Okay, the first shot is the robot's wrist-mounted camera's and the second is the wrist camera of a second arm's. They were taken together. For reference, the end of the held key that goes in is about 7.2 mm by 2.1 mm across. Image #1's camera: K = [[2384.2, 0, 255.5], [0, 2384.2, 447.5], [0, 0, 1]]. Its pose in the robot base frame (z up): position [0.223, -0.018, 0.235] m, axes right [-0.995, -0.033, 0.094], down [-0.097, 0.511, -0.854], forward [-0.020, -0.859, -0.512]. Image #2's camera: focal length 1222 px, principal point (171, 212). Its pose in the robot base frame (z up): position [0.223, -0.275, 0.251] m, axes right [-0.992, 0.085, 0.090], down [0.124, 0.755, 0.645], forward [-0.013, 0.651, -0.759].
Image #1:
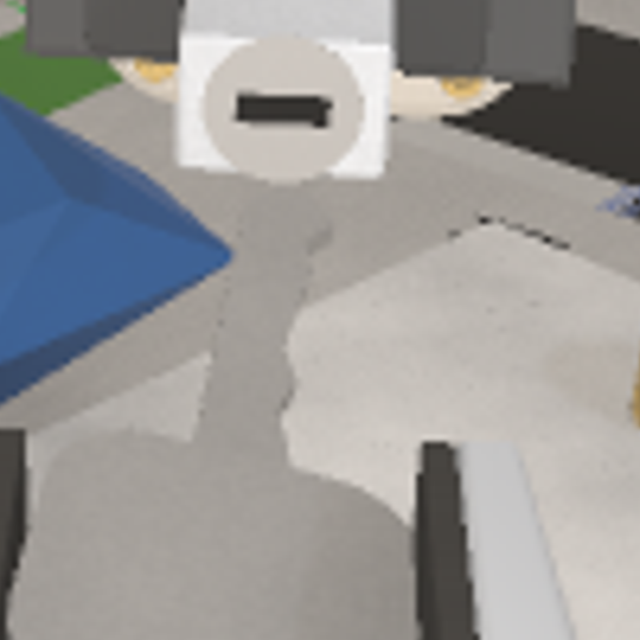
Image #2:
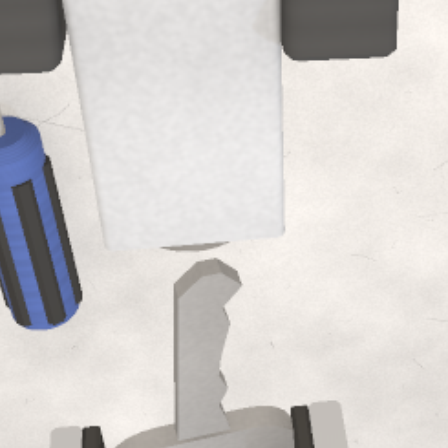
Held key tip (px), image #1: (292, 200)
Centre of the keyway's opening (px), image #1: (283, 110)
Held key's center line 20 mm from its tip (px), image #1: (263, 356)
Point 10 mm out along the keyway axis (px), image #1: (279, 168)
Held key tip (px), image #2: (209, 267)
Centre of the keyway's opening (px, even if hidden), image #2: (191, 202)
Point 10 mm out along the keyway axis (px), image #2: (198, 271)
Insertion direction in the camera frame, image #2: [-0.08, -0.71, -0.70]
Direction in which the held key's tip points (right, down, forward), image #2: [0.00, -0.65, -0.76]
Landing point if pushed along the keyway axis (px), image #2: (202, 188)
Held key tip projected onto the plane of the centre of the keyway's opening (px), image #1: (296, 131)
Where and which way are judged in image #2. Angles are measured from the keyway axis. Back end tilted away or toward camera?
away
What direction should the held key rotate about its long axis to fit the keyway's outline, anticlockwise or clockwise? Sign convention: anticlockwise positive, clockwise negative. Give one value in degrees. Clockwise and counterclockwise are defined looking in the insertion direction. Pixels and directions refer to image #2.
12
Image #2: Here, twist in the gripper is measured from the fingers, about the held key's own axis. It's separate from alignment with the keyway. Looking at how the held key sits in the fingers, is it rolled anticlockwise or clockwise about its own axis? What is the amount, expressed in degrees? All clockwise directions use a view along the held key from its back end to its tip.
Clockwise, 11°
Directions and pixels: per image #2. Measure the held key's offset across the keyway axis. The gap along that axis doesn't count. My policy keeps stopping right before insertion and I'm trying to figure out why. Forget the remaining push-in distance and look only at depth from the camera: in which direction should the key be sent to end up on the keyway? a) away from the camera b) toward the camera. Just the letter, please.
b
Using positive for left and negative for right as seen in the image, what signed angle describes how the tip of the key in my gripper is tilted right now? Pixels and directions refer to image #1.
-4°
